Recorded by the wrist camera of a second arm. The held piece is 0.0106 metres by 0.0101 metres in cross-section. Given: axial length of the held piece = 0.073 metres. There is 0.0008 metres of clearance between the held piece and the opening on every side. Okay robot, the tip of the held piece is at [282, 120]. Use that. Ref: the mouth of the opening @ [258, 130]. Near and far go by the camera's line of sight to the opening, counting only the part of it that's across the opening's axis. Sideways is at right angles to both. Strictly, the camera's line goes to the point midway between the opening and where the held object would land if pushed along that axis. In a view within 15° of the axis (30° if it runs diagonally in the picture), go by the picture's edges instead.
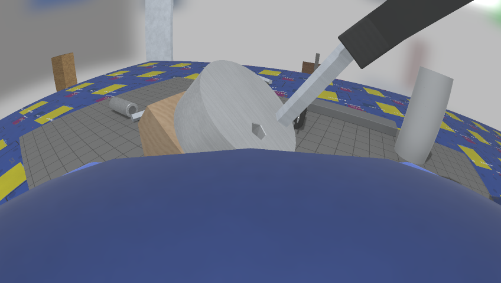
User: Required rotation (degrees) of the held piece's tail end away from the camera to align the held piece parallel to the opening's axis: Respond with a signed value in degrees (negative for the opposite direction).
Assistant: 1
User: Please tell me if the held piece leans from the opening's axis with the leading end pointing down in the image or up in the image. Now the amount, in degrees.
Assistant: Down, 10°
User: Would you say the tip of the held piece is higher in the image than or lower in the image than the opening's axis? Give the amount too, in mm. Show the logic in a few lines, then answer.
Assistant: Leading end at [282, 120], opening at [258, 130]
Gap along the axis ≈ 19.7 mm
Pushed straight in, it lands at [259, 136]
Its miss has a component of 4.7 px down in the image
Scale that way ≈ 1.57 px/mm
Offset = 4.7 / 1.57 = 3.0 mm
So: Lower, 3.0 mm
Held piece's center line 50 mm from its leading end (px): [343, 56]
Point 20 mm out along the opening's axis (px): [281, 114]
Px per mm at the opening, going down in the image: 1.6
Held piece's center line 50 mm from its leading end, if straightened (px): [354, 69]
